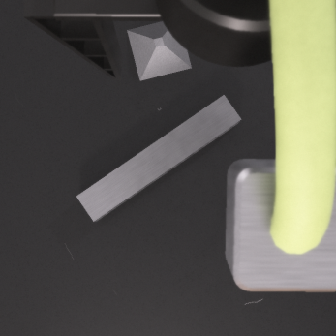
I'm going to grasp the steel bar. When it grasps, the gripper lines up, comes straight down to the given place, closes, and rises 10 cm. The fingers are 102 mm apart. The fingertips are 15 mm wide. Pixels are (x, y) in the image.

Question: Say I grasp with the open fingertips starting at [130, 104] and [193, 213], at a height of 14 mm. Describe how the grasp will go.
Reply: It's held firmly, and lifts cleanly.
